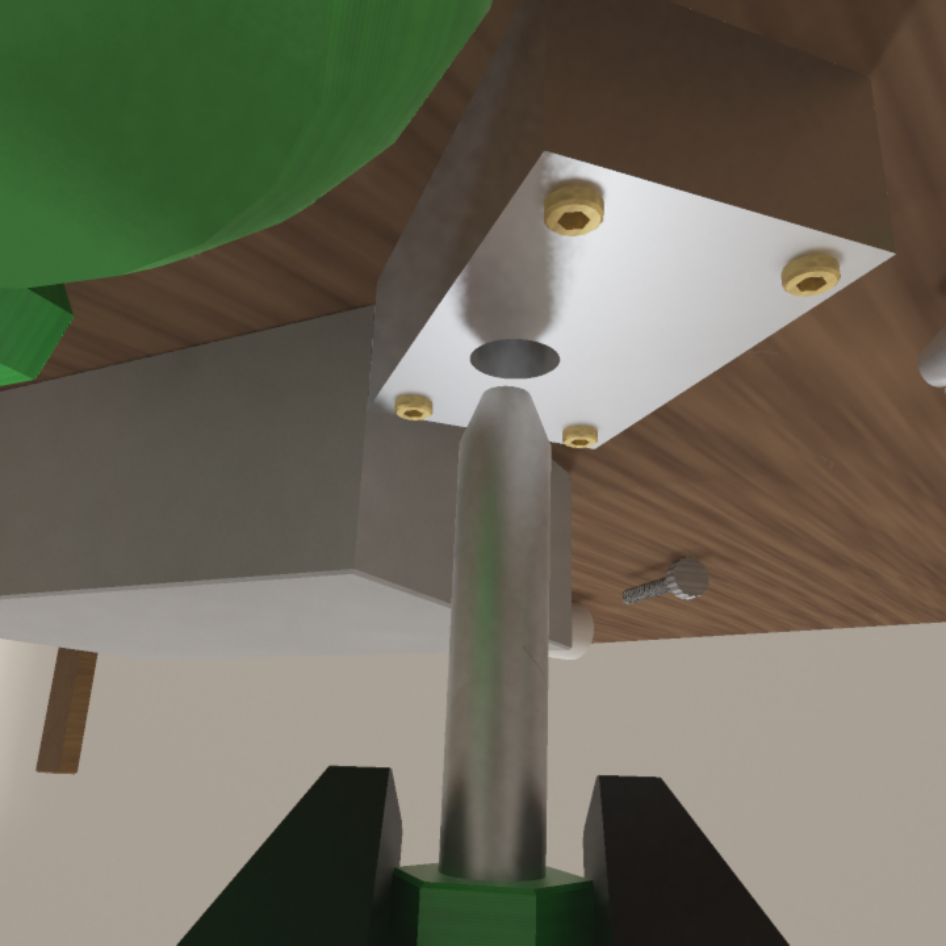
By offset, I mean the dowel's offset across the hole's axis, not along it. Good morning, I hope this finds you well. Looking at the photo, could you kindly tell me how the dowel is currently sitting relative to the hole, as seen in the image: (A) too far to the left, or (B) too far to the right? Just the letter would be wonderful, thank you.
A
